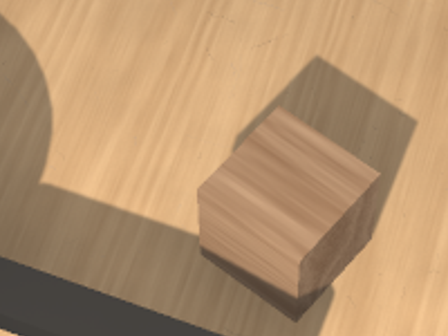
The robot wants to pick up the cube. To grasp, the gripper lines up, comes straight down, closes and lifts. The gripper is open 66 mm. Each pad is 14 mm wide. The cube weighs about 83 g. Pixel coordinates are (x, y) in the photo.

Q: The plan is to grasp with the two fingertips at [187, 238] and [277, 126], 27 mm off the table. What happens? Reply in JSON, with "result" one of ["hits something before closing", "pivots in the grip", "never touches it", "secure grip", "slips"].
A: {"result": "secure grip"}
